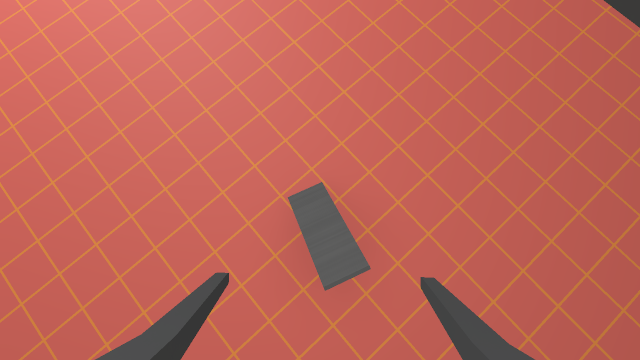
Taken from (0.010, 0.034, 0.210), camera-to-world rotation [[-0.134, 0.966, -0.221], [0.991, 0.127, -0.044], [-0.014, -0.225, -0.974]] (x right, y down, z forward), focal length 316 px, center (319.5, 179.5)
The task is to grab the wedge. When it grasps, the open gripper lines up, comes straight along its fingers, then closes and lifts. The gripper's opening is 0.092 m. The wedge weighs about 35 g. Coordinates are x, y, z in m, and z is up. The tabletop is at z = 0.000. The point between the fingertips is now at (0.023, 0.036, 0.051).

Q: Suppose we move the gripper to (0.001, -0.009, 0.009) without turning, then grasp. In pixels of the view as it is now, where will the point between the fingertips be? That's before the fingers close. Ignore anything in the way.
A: (259, 228)

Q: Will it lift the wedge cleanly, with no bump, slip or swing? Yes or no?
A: No

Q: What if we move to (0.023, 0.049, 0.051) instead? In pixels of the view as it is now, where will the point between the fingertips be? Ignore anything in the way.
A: (350, 283)

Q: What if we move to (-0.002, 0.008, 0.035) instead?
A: (279, 224)
